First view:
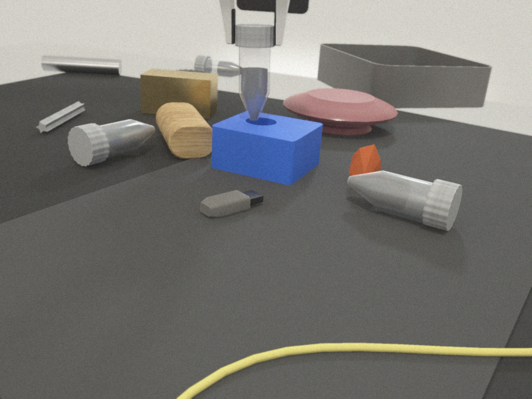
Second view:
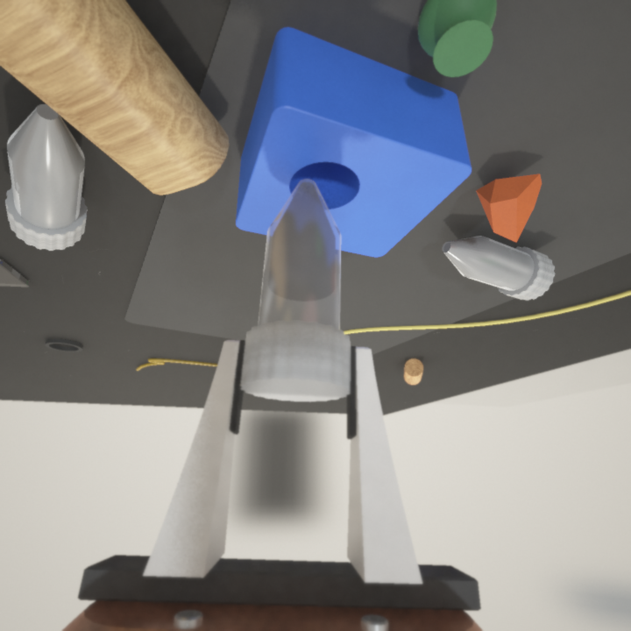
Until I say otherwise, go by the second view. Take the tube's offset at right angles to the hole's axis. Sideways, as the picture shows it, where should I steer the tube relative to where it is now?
Further right
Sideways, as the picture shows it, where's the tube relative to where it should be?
Too far left
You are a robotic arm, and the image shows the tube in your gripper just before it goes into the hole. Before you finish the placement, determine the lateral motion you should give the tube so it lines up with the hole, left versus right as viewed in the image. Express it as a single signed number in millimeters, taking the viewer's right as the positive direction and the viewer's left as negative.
+5.9 mm
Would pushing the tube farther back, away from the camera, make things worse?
No
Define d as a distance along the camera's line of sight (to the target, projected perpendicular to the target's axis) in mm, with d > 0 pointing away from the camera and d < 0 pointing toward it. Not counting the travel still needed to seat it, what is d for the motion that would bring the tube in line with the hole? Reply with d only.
1.9
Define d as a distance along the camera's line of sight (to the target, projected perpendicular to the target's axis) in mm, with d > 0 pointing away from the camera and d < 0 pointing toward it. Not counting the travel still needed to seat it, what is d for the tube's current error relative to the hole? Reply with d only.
-1.9
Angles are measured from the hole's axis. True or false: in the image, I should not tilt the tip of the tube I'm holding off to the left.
False
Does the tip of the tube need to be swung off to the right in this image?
No.
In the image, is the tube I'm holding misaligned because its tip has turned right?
Yes
